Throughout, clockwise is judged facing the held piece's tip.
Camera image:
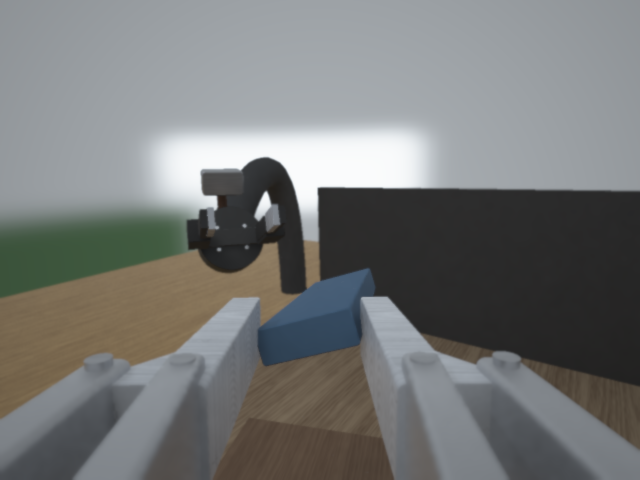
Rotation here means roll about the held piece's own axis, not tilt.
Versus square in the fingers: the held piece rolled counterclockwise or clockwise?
clockwise
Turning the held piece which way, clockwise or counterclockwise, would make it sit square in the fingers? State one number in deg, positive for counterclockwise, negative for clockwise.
+16
